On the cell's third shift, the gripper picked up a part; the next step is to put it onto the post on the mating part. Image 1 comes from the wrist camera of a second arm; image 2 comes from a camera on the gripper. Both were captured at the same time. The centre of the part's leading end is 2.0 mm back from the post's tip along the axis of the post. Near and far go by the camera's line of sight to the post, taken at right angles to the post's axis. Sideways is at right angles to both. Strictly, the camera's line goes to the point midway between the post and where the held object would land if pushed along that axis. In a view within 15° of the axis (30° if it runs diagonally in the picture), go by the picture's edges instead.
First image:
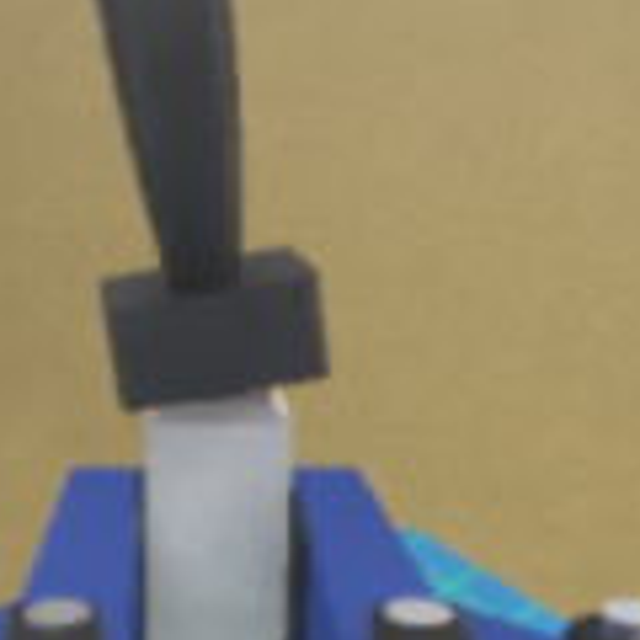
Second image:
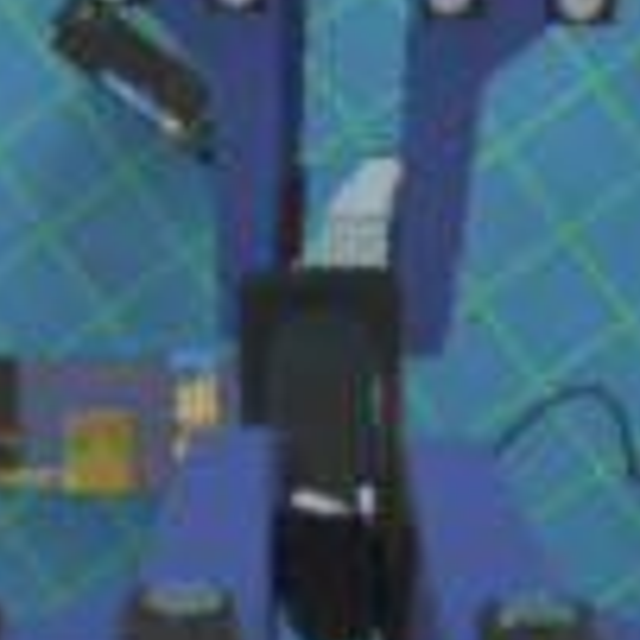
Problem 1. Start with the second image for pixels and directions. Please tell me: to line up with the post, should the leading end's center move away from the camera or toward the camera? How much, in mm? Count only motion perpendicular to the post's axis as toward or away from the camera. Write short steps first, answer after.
The second image: leading end at (318, 343), post at (319, 355)
The first image: leading end at (216, 373), post at (216, 389)
Let g be the gap along the axis, d the offset away from the second image's camera, and s the offset to the right in the second image
s ≈ -0.8 mm
In the second image it looks -1.1 mm out along the axis: 0.28 g + 0.96 d + 0.01 s = -1.1
In the first image it looks 1.5 mm out along the axis: 0.97 g + 0.22 d + 0.1 s = 1.5
Solving: g = 2.0 mm, d = -1.7 mm
Final answer: 1.7 mm away

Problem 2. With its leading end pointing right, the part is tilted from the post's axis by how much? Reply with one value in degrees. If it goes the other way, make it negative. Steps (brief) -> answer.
Leading end at (318, 343)
50 mm back along its center line: (327, 481)
If it were straight, that would be at (241, 471)
The difference has a component of 78.8 px right
At about 10.71 px/mm, that's 78.8 / 10.71 = 7.4 mm
Its tail end leans asin(7.4 / 50) = 9° that way, so its leading end points left
Final answer: -9

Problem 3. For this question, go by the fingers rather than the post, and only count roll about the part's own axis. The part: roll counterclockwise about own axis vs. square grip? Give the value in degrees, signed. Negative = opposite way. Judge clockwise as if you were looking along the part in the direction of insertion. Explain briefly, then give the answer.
Across its leading end, its midline runs from (240, 346) to (396, 341)
Square in the fingers, that would run from (240, 341) to (396, 345)
So it's rolled about 3° counterclockwise
Final answer: 3

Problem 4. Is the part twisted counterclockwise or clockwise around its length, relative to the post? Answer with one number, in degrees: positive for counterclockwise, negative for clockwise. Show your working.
Across its leading end, its midline runs from (240, 346) to (396, 341)
Matched to the post, that would run from (240, 341) to (396, 346)
So it's rolled about 4° counterclockwise
Final answer: 4

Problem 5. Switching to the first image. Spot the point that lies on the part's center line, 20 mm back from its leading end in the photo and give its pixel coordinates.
(183, 153)

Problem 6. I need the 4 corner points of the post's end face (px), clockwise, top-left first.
(163, 377), (266, 377), (273, 403), (163, 403)

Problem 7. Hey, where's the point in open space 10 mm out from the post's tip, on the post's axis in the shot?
(218, 284)

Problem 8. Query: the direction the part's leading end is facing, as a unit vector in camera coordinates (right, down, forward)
[0.16, 0.92, 0.36]

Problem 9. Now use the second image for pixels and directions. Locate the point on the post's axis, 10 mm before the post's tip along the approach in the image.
(307, 376)

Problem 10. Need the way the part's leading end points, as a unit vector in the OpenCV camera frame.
[0.03, -0.36, 0.93]

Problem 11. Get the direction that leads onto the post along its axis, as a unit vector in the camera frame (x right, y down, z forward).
[0.19, -0.34, 0.92]

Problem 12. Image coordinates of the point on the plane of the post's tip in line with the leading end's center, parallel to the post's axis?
(320, 339)

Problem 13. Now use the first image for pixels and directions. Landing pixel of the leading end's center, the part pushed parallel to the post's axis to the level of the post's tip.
(216, 394)
